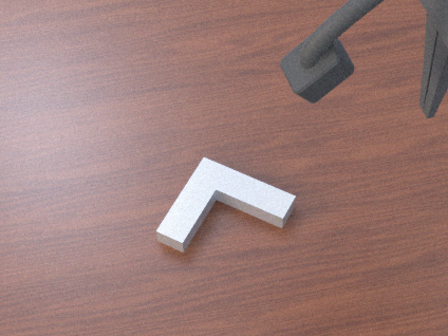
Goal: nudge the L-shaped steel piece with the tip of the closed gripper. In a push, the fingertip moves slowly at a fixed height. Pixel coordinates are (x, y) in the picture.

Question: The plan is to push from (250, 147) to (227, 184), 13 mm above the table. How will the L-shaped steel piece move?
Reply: It slides along with almost no turn.
